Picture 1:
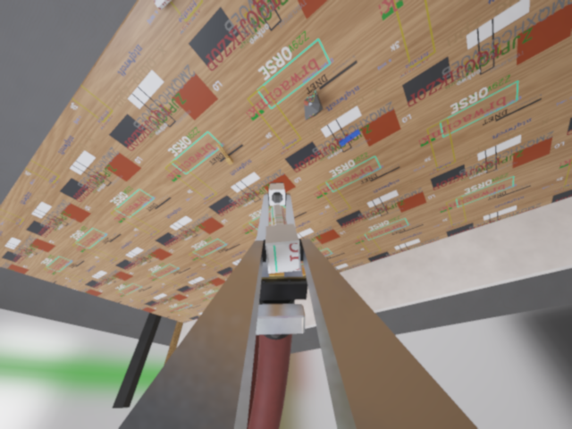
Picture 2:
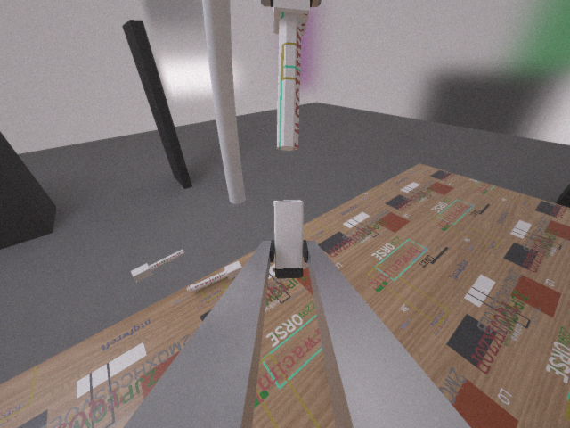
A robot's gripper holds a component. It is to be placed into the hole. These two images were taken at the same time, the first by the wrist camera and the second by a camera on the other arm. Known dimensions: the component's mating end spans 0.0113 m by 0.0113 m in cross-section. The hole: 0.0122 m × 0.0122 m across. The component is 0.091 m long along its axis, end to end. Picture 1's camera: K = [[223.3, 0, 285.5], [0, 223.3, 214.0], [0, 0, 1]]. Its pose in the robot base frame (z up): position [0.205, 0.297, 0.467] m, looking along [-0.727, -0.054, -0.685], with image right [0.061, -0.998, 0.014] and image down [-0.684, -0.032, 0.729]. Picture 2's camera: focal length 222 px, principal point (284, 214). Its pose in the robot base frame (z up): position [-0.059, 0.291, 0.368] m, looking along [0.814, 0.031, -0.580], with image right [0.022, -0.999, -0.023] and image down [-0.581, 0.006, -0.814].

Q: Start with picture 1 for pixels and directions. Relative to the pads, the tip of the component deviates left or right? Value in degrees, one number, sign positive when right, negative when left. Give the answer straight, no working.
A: -2
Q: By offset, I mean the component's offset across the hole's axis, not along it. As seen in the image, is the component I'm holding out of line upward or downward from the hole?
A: downward
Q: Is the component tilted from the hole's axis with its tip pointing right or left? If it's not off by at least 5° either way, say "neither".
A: neither
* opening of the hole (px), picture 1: (277, 197)
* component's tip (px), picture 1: (277, 210)
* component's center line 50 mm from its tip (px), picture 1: (279, 229)
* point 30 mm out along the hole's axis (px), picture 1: (277, 205)
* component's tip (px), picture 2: (287, 148)
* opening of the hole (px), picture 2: (287, 201)
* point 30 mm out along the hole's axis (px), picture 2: (287, 148)
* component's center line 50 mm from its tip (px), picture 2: (289, 51)
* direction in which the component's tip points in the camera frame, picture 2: [-0.02, 1.00, 0.09]
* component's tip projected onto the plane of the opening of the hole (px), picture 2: (287, 201)
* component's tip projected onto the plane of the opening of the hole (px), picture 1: (277, 202)
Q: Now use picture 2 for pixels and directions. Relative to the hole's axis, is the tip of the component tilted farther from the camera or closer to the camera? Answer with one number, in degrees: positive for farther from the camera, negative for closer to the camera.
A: -1
